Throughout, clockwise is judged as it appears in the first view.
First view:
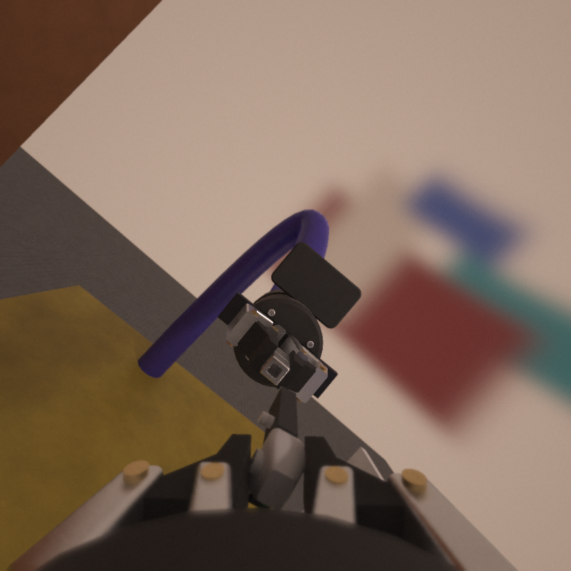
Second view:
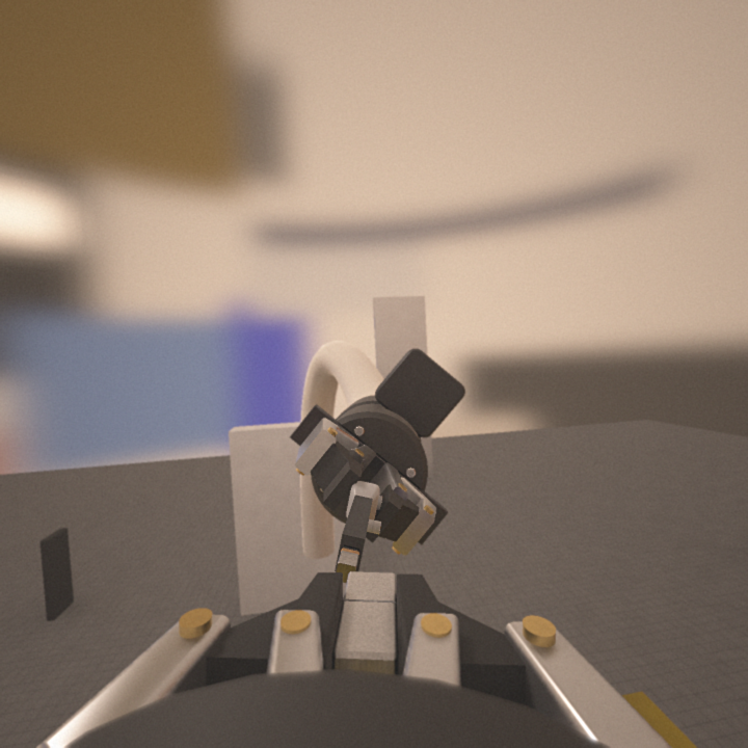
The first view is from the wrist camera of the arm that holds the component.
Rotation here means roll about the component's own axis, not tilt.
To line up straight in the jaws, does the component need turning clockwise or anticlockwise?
Anticlockwise
